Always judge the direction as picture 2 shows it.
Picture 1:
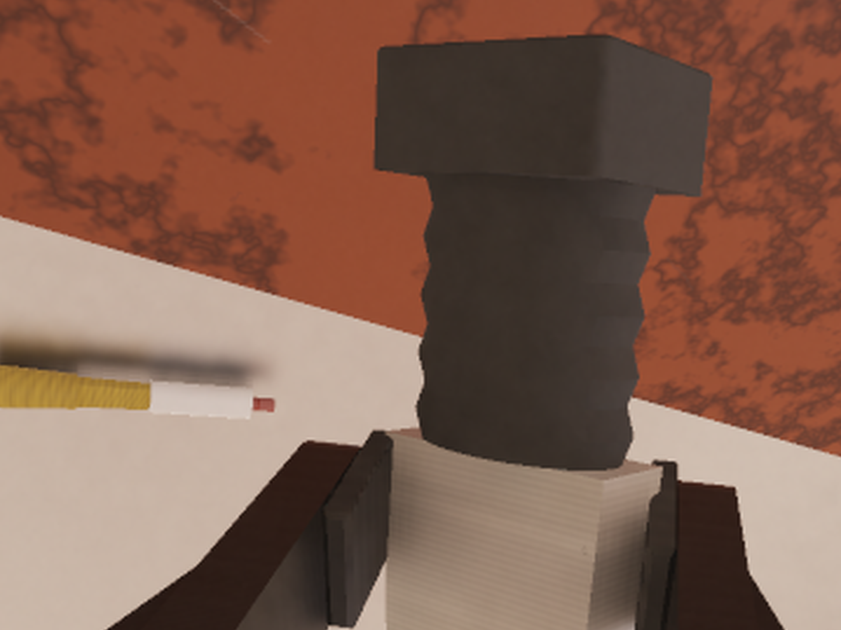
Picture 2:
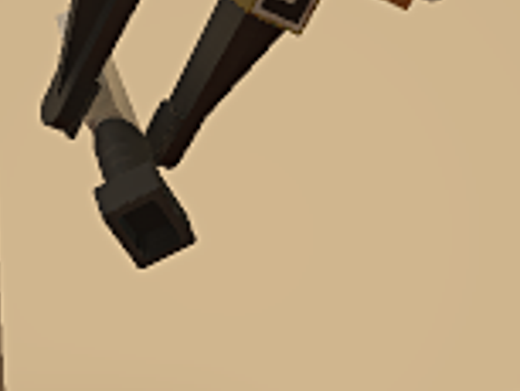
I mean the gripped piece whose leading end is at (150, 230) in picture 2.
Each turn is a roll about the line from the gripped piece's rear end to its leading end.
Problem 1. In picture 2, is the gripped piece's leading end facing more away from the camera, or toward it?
Toward
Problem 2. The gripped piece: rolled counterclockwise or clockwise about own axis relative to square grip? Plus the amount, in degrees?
32° clockwise
